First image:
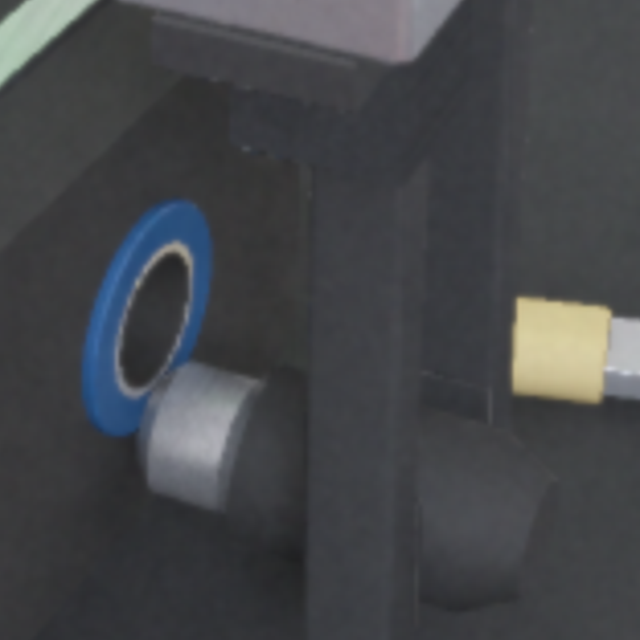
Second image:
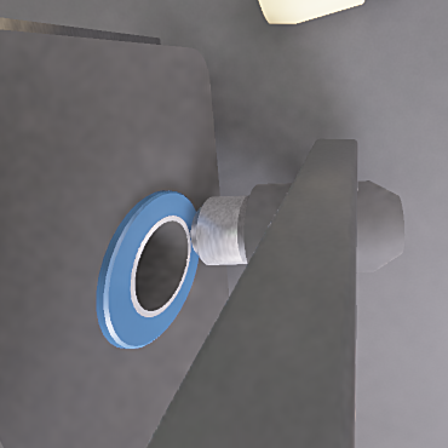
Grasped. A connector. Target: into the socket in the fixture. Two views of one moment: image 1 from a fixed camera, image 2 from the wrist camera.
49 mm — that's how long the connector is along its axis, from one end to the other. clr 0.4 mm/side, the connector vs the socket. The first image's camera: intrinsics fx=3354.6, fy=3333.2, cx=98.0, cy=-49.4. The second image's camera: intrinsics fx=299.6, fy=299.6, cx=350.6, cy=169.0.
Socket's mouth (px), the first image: (154, 320)
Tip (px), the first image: (156, 420)
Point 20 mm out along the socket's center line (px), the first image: (303, 369)
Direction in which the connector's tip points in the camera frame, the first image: [-0.91, -0.24, 0.35]
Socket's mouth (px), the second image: (165, 263)
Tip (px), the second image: (203, 230)
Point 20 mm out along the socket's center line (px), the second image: (263, 269)
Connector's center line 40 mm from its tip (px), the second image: (363, 225)
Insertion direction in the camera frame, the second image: [-1.00, -0.06, -0.01]
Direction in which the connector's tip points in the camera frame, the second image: [-1.00, 0.03, -0.01]
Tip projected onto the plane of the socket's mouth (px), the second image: (200, 230)
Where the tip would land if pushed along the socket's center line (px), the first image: (151, 418)
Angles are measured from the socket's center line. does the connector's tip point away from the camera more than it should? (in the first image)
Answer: no
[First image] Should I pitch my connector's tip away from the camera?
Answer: Yes.
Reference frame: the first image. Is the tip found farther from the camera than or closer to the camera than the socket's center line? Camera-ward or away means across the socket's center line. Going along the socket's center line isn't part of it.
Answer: Farther
